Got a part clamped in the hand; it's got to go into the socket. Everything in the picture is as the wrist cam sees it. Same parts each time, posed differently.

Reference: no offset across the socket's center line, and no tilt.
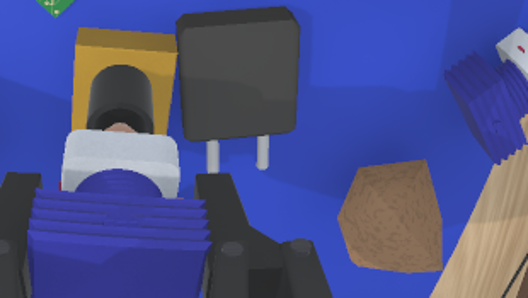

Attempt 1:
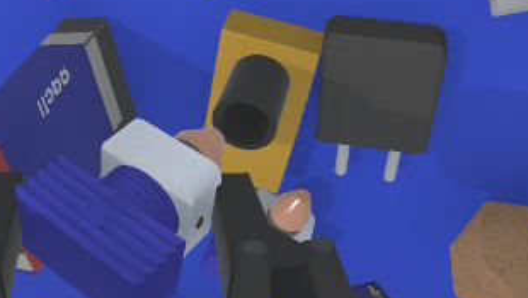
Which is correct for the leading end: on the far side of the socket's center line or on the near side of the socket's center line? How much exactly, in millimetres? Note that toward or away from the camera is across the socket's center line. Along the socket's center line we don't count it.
2 mm to the near side
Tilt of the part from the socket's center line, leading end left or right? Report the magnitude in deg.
18 degrees right
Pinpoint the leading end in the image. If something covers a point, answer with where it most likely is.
[215, 137]
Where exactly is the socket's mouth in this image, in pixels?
[244, 124]

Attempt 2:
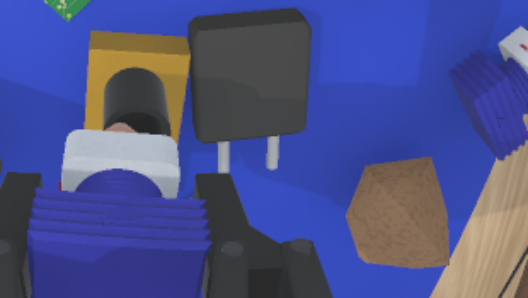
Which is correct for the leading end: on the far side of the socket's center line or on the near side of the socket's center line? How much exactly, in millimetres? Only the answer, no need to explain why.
1 mm to the near side
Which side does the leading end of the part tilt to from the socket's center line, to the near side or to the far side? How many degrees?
0 degrees
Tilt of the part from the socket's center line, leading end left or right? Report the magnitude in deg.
1 degree right
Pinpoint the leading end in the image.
[120, 132]
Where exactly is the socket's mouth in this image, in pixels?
[137, 134]

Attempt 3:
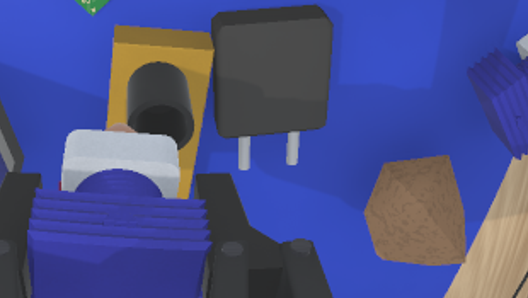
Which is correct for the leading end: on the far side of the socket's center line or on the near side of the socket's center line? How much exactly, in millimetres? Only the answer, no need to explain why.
1 mm to the near side
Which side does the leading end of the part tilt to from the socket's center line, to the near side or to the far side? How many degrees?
0 degrees
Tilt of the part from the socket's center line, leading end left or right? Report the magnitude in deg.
0 degrees
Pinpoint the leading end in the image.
[120, 132]
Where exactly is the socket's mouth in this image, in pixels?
[160, 127]

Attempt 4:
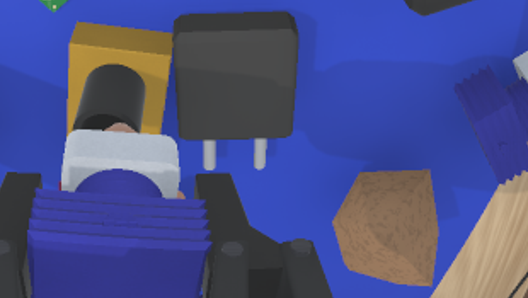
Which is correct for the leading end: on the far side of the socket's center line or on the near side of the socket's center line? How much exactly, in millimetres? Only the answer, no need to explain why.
3 mm to the near side
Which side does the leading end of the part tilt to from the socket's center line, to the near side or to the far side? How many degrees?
7 degrees to the far side
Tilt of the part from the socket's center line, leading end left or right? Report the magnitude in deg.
5 degrees left
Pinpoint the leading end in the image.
[120, 132]
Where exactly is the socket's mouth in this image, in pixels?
[105, 135]

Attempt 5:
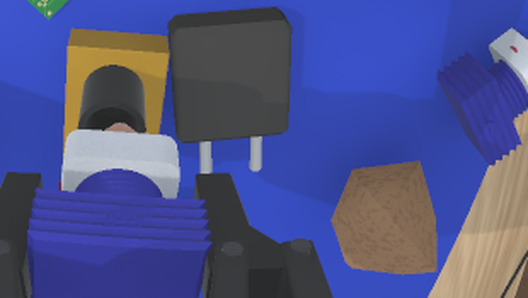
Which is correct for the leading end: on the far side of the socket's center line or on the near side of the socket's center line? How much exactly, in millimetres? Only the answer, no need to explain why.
0 mm
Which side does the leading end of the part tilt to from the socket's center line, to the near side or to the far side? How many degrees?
1 degree to the near side
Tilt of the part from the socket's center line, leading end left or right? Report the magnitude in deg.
0 degrees
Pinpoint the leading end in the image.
[120, 132]
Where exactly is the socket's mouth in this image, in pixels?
[111, 130]

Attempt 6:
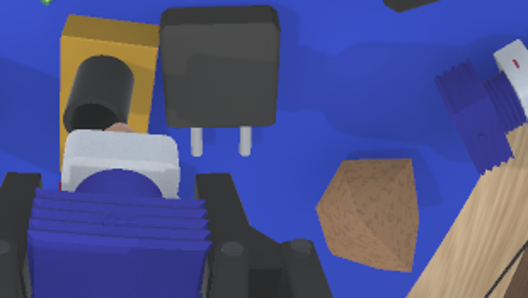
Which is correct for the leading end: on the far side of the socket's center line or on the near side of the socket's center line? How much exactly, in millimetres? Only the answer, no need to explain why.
7 mm to the near side
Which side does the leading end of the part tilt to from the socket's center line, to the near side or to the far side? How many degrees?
9 degrees to the far side
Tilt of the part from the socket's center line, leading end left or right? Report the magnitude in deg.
5 degrees left
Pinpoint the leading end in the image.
[120, 132]
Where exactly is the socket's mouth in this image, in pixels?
[94, 123]

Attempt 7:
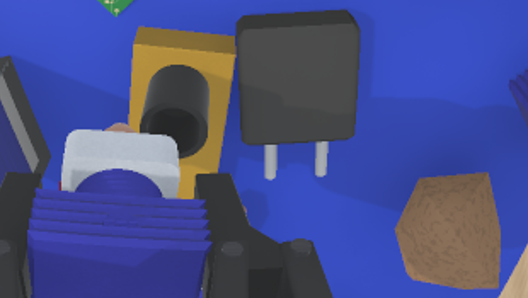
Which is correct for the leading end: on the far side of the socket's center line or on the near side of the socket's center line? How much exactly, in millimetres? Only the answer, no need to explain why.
3 mm to the far side
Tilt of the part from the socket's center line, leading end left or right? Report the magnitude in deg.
7 degrees left
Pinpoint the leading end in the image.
[120, 132]
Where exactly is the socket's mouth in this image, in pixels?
[173, 131]
